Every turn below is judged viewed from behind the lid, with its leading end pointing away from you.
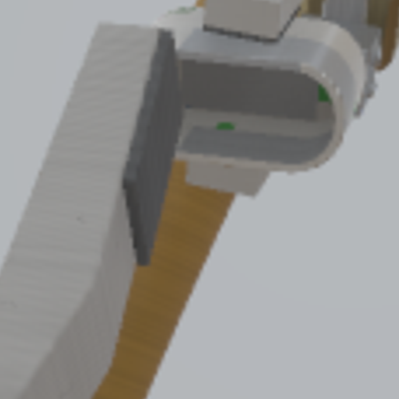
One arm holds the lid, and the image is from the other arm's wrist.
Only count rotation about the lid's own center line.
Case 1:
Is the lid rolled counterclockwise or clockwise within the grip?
clockwise
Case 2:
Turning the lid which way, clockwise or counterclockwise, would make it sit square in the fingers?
counterclockwise
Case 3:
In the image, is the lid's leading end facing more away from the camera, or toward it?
toward
